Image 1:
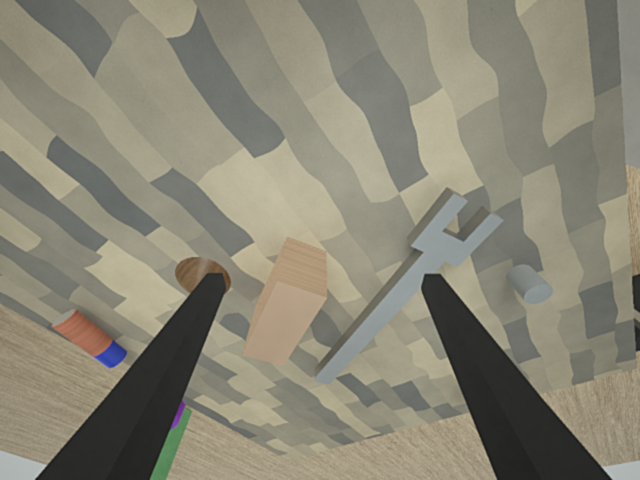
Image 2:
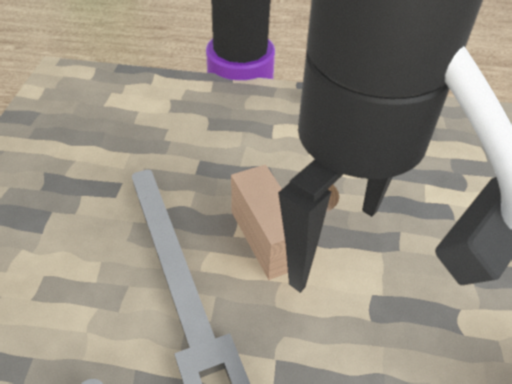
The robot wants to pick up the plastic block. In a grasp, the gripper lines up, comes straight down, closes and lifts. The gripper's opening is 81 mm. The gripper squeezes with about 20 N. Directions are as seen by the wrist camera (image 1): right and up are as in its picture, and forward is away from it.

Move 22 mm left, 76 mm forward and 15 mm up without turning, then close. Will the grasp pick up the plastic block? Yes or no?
No

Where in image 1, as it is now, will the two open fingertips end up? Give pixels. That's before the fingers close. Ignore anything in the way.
(232, 241) and (349, 241)

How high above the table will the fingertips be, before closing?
25 mm
